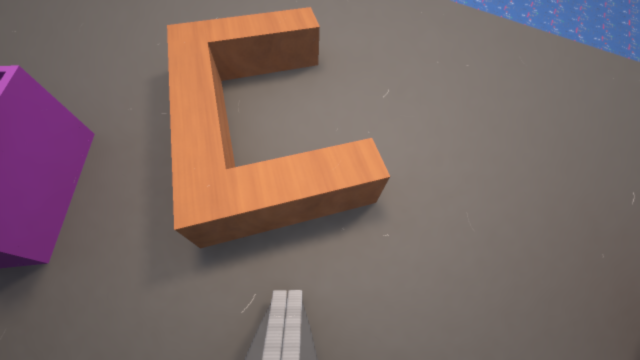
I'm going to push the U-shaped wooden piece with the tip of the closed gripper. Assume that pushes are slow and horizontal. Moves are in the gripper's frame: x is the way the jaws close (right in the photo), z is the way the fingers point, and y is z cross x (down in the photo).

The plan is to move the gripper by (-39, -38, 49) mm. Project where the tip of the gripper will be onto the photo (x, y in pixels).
(224, 180)

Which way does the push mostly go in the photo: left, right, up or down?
up

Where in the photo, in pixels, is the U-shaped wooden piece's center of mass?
(244, 111)

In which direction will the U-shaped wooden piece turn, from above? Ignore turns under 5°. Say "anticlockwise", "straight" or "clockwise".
clockwise

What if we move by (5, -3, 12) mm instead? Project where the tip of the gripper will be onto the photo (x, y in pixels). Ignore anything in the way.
(298, 271)

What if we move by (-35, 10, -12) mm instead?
(207, 333)

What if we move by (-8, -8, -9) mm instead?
(267, 298)

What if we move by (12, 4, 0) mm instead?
(313, 301)
